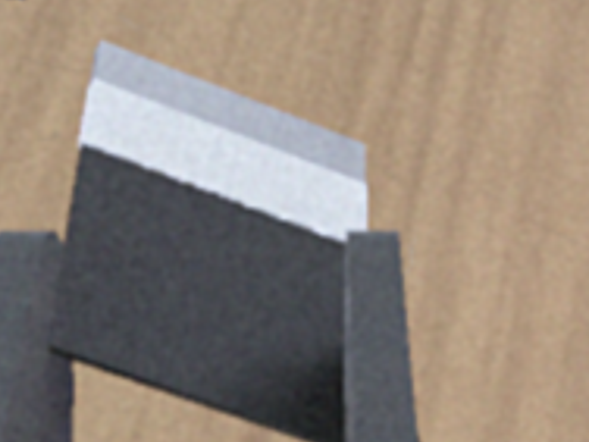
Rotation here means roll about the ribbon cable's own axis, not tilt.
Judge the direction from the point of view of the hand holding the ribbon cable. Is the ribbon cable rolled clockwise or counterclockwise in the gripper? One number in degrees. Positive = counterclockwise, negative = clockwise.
-26
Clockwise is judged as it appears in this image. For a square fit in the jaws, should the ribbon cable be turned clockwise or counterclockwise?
counterclockwise
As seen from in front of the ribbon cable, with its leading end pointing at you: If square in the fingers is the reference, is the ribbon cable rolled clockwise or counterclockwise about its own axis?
counterclockwise
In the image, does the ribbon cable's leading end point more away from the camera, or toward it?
away
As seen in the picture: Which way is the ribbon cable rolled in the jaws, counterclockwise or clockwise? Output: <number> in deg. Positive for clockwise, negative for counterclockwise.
26
